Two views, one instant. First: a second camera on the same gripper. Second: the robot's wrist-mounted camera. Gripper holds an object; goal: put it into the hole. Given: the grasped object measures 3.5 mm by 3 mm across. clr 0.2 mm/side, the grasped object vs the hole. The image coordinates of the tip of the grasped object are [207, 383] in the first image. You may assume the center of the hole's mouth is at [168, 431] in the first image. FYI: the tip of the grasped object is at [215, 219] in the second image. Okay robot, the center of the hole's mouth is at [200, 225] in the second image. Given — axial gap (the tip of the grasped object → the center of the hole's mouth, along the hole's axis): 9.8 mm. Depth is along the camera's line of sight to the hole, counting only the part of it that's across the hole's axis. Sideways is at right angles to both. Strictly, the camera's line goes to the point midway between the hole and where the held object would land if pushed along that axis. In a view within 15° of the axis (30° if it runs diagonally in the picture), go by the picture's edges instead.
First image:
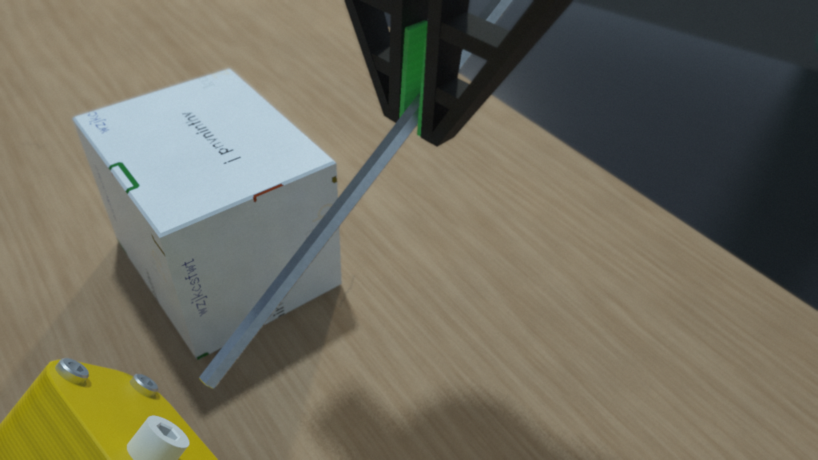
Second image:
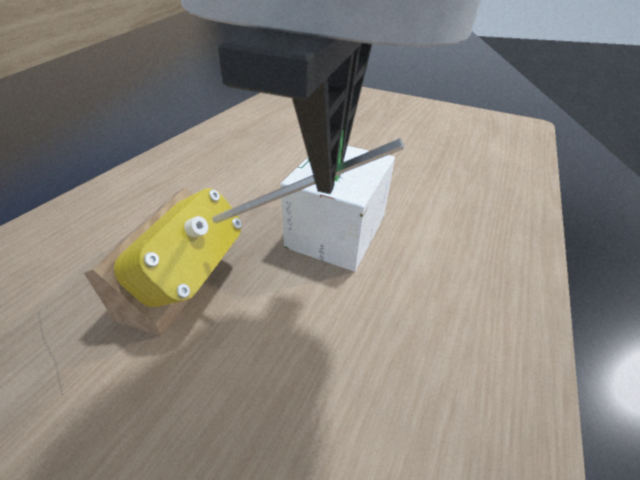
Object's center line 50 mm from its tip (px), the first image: [390, 145]
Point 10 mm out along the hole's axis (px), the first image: [206, 381]
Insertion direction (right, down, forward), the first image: [-0.60, 0.79, -0.08]
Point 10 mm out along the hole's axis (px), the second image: [215, 219]
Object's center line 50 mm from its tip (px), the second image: [309, 181]
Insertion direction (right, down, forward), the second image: [-0.82, 0.24, 0.53]
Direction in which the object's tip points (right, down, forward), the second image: [-0.82, 0.24, 0.53]
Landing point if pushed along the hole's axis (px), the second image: [200, 225]
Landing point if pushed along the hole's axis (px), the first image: [169, 431]
